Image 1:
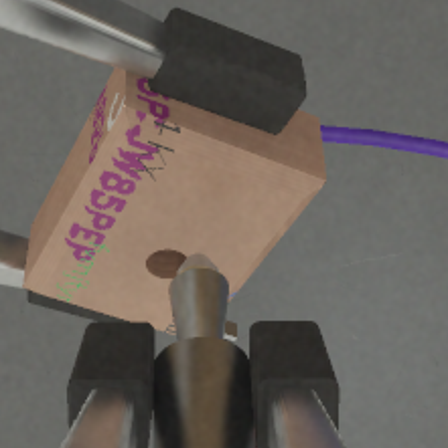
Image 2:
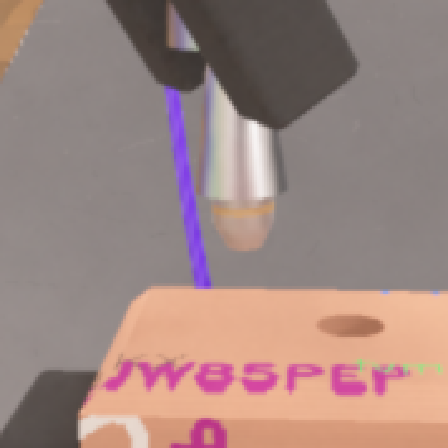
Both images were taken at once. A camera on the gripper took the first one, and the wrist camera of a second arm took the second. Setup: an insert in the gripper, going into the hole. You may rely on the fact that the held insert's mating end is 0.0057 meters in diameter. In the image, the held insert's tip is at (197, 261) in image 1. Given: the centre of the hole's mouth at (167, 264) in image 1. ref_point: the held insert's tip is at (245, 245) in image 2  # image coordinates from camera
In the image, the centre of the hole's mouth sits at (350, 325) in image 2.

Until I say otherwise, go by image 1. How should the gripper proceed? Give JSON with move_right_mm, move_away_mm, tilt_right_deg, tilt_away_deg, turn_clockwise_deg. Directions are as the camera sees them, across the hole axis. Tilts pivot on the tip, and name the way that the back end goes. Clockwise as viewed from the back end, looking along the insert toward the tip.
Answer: {"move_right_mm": -4.2, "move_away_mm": 9.0, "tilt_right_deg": -1, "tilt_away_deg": 2, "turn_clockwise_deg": 0}

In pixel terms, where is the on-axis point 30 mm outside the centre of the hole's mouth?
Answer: (163, 436)

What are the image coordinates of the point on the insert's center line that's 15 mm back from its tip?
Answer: (200, 346)

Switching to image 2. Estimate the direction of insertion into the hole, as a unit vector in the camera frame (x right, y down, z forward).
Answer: [-0.01, 0.95, 0.32]

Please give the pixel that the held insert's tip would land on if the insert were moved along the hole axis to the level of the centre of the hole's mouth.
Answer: (245, 323)

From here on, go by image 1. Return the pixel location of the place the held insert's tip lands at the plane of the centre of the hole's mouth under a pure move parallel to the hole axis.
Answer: (197, 221)

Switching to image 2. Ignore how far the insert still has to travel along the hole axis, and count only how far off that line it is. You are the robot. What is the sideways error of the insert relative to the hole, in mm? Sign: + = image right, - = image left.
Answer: -10.0 mm

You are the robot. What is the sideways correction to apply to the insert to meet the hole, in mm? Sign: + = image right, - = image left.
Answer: +10.0 mm

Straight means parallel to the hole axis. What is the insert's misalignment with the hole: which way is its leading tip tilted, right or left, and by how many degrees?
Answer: Right, 2.4 degrees

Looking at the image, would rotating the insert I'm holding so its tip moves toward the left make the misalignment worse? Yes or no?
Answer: No
